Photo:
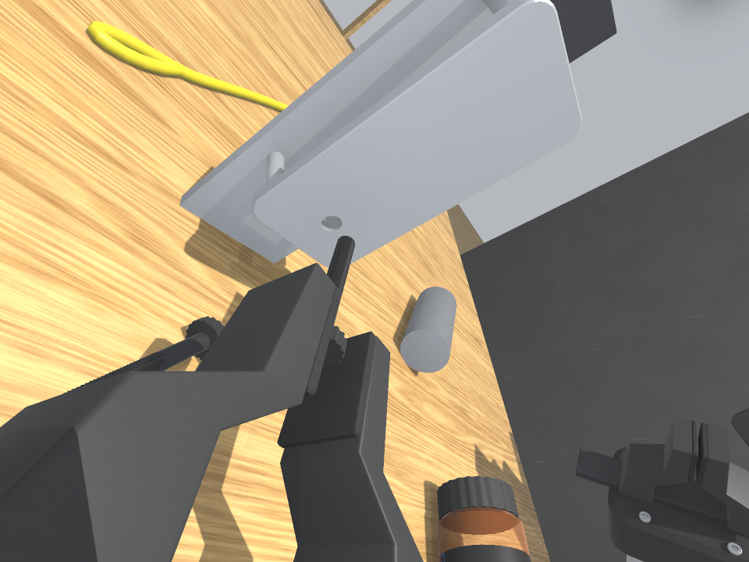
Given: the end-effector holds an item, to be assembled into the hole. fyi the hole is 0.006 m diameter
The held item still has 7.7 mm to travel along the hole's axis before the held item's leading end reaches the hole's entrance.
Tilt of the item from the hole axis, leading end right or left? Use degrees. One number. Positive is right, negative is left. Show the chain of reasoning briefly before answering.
Leading end at (346, 242)
10 mm back along its center line: (339, 265)
If it were straight, that would be at (349, 271)
The difference has a component of 9.6 px left
At about 3.94 px/mm, that's 9.6 / 3.94 = 2.4 mm
Its back end leans asin(2.4 / 10) = 14° that way, so its leading end points right
=> 14

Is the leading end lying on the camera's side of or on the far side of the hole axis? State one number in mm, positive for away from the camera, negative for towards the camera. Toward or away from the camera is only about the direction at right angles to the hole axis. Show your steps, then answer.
Leading end at (346, 242), hole at (331, 223)
Gap along the axis ≈ 7.7 mm
Pushed straight in, it lands at (344, 222)
Its miss has a component of 0.2 px away from the camera
Scale that way ≈ 2.54 px/mm
Offset = 0.2 / 2.54 = 0.1 mm
=> 0.1

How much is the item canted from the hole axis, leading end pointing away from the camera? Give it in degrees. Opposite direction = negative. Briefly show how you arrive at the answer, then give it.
Leading end at (346, 242)
10 mm back along its center line: (339, 265)
If it were straight, that would be at (349, 271)
The difference has a component of 5.0 px towards the camera
At about 2.44 px/mm, that's 5.0 / 2.44 = 2.0 mm
Its back end leans asin(2.0 / 10) = 12° that way, so its leading end points away from the camera
=> 12
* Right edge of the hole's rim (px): (342, 222)
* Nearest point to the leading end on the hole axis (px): (333, 243)
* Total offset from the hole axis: 3.6 mm
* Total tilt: 19°
